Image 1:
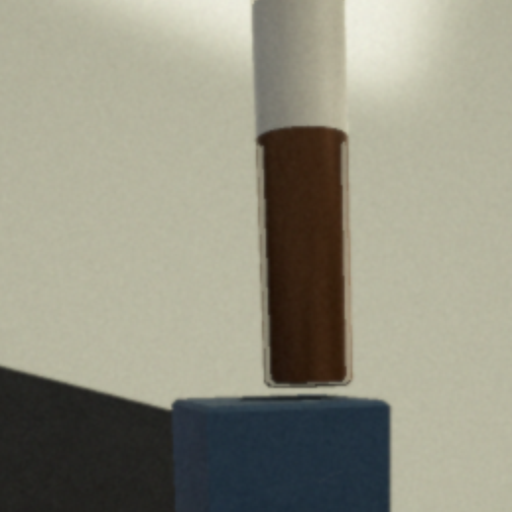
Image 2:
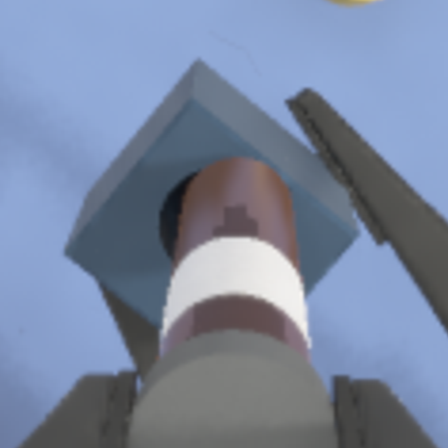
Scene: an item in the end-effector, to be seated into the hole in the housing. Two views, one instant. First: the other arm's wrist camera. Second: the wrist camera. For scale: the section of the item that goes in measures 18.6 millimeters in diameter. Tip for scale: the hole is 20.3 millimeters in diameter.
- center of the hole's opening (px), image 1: (286, 398)
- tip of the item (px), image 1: (308, 386)
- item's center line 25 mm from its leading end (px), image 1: (305, 263)
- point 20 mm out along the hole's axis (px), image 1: (284, 300)
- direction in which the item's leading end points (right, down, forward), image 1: [0.03, 0.99, 0.12]
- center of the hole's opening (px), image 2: (217, 226)
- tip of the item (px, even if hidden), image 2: (237, 210)
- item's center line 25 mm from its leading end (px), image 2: (236, 252)
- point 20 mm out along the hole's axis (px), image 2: (216, 258)
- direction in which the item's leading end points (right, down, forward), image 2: [0.01, -0.25, 0.97]
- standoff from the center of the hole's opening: 2 mm
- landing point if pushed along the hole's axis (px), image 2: (237, 206)
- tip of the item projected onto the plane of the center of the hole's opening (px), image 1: (308, 397)

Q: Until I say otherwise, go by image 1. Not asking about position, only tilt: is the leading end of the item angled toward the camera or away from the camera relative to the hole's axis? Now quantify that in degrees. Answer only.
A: 0 deg
